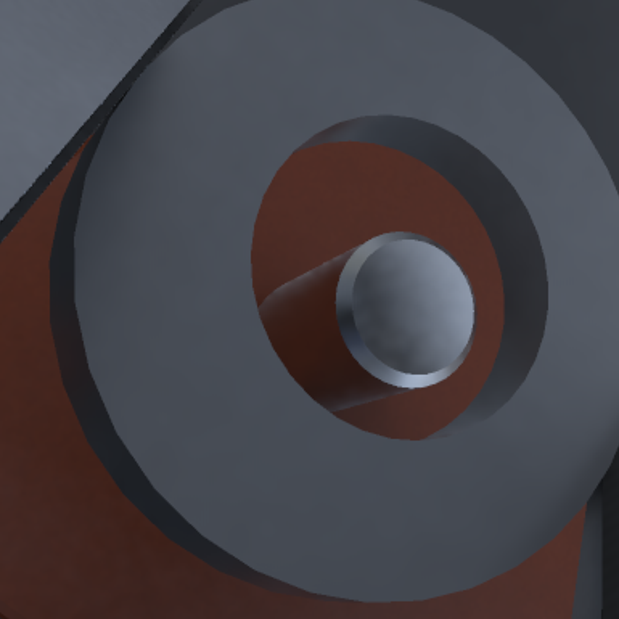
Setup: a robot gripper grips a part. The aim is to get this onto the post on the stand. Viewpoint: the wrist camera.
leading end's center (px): (374, 289)
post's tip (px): (415, 306)
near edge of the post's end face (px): (357, 330)
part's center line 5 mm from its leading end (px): (404, 275)
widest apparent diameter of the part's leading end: 590 px
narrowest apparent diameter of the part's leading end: 537 px
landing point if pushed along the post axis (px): (297, 323)
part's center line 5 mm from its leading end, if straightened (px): (404, 275)
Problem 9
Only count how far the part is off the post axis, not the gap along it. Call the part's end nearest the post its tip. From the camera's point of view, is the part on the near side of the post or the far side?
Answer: The near side.
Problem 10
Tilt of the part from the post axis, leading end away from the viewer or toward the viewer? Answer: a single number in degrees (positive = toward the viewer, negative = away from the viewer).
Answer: 0
